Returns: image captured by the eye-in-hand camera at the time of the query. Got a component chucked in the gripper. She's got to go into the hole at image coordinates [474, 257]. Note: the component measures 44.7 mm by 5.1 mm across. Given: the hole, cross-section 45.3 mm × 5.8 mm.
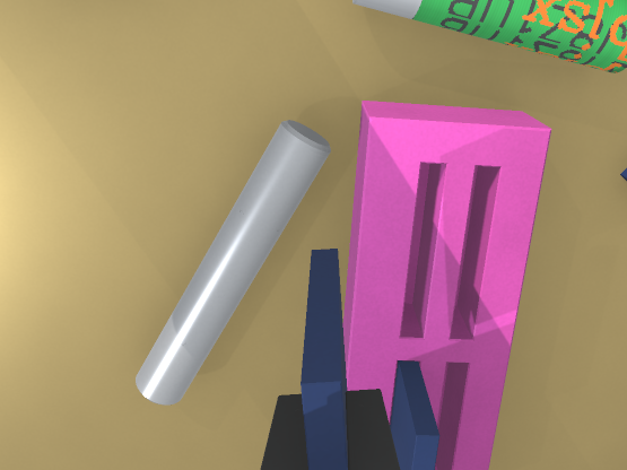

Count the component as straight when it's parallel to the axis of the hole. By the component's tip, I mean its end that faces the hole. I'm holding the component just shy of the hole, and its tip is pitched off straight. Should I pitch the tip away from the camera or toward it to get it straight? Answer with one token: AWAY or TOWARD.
TOWARD

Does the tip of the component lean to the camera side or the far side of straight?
It leans to the far side, by 2°.

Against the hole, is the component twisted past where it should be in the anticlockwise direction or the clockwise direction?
anticlockwise

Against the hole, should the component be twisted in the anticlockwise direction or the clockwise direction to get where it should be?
clockwise

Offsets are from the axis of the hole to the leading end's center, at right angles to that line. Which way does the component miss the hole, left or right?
left
